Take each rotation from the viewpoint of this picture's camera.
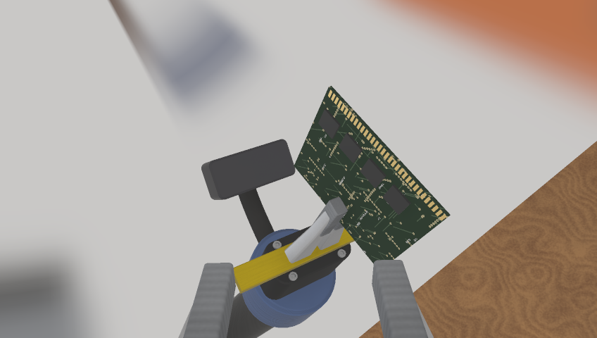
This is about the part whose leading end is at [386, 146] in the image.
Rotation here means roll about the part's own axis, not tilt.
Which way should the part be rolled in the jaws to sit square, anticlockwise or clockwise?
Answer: clockwise
